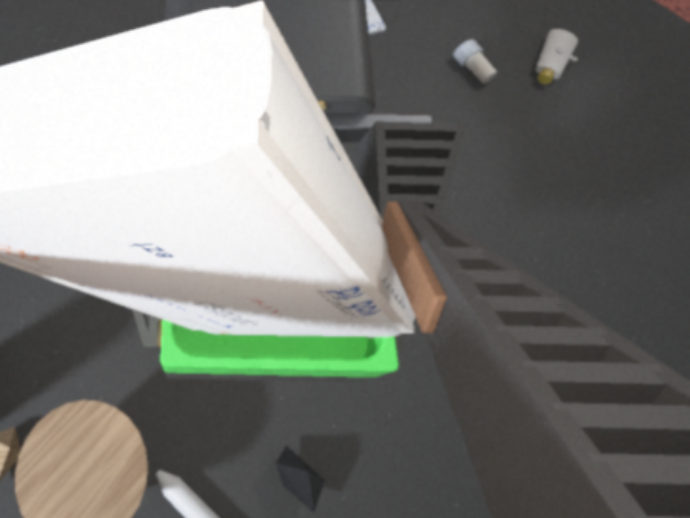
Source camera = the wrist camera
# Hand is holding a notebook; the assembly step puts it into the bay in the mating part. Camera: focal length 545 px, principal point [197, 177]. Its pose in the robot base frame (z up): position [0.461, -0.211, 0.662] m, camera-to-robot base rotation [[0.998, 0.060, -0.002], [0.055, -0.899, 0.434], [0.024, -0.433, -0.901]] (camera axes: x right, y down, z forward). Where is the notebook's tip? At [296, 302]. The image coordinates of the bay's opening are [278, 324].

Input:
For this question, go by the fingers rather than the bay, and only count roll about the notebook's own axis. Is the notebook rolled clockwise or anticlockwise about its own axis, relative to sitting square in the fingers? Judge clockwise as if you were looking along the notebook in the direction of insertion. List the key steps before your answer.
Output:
Across its leading end, its midline runs from [295, 335] to [296, 270]
Square in the fingers, that would run from [298, 335] to [294, 270]
So it's rolled about 4° clockwise
So: Clockwise
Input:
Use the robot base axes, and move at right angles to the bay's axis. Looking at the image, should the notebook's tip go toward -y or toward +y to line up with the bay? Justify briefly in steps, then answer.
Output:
Move to the right ≈ -2.9 mm, along [1.00, 0.06, 0.01]
Move toward the bottom of the picture ≈ 3.3 mm, along [0.06, -1.00, 0.00]
y: -2.9 × 0.06 + 3.3 × -1.0 = -3.5 mm
So: -y
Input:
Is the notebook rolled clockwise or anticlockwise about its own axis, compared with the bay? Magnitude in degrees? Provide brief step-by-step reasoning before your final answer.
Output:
Across its leading end, its midline runs from [295, 335] to [296, 270]
Matched to the bay, that would run from [298, 335] to [294, 270]
So it's rolled about 4° clockwise
So: 4° clockwise
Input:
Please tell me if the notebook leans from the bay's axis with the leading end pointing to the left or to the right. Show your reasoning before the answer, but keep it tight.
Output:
Leading end at [296, 302]
50 mm back along its center line: [221, 252]
If it were straight, that would be at [342, 243]
The difference has a component of 117.1 px to the left
At about 5.06 px/mm, that's 117.1 / 5.06 = 23.1 mm
Its rear end leans asin(23.1 / 50) = 28° that way, so its leading end points to the right
So: Right
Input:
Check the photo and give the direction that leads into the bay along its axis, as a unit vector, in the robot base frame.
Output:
[0.01, 0.00, -1.00]
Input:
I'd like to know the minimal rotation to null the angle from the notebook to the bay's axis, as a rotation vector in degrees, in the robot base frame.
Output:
[-2, 28, 0]
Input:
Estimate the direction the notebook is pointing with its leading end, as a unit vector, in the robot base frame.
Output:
[0.47, 0.03, -0.88]
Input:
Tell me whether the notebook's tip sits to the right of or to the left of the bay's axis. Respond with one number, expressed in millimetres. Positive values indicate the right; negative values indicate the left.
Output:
2.9
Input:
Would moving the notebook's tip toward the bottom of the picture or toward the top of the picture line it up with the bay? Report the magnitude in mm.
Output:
3.3 mm down
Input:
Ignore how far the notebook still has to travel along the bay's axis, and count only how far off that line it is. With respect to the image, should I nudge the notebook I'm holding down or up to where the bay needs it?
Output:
down
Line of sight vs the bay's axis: 14°
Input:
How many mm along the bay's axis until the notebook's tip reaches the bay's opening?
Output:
Hard to tell when looking along the axis: probably 2 to 20 mm. A look from the side would settle it.
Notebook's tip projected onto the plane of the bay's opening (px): [287, 313]
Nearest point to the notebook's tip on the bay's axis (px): [286, 314]
